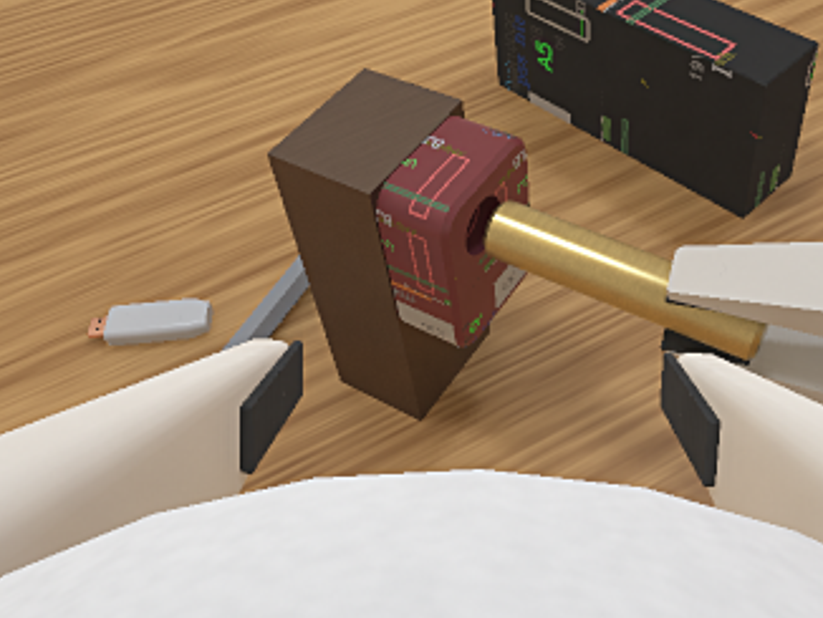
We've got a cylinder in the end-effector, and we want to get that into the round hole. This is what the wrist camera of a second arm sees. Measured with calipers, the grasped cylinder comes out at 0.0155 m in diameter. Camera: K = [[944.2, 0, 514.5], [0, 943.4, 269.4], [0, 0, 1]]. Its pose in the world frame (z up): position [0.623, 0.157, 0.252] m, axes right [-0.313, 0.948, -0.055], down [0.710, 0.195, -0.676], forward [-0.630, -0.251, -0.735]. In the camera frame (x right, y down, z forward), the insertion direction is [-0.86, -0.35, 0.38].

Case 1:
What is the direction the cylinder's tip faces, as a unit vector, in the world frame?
[-0.18, -0.98, 0.06]
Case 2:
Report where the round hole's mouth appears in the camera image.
[483, 225]
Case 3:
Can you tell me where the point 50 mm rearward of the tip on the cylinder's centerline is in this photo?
[678, 298]
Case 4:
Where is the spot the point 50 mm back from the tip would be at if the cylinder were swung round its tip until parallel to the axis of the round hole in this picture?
[676, 296]
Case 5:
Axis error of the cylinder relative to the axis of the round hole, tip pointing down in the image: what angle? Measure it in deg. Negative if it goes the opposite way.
0
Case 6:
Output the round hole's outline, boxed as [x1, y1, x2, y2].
[465, 195, 500, 255]
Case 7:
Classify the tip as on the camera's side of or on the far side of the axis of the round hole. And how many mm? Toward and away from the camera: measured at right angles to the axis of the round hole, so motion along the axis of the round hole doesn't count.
Far side, 1.6 mm
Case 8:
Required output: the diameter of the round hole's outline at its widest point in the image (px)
64 px
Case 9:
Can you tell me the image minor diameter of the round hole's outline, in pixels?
27 px
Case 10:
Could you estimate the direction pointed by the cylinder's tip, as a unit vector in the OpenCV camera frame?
[-0.88, -0.36, 0.32]
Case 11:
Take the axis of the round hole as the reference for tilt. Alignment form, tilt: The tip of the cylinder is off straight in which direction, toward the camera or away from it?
The tip is off straight by 4° toward the camera.
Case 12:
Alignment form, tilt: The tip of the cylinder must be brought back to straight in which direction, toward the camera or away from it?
The tip must be brought back 4° away from the camera.
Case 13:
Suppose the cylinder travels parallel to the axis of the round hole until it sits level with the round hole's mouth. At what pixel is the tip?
[486, 223]
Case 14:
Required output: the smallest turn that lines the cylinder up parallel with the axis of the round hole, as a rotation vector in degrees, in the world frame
[3, -1, -2]
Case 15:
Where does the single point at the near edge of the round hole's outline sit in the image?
[470, 220]
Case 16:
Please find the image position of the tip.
[495, 226]
